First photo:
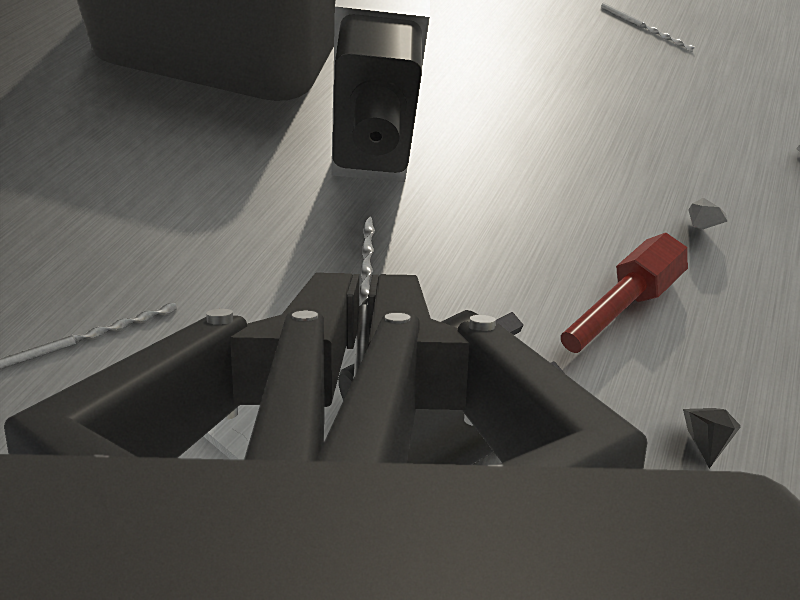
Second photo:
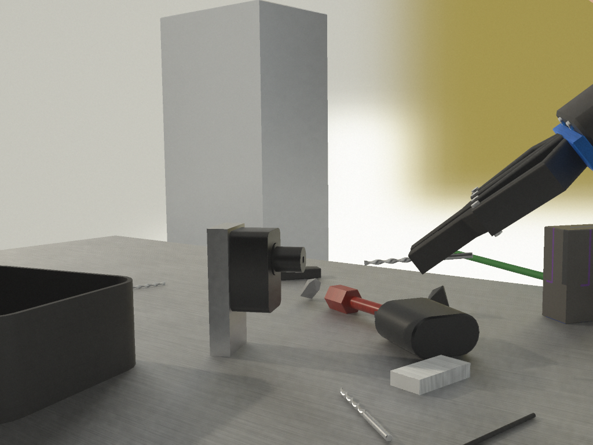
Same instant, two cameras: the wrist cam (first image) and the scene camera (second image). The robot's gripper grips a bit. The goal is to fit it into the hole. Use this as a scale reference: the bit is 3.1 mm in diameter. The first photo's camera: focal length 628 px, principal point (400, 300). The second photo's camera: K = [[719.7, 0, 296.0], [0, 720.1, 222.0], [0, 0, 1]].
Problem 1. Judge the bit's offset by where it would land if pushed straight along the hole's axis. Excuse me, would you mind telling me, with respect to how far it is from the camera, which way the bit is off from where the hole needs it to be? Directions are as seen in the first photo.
Too far from the camera

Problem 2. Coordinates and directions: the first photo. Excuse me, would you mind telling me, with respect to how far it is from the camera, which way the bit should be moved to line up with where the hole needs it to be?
Nearer the camera

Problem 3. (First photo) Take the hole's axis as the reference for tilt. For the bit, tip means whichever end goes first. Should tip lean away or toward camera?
toward

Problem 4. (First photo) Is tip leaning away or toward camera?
away
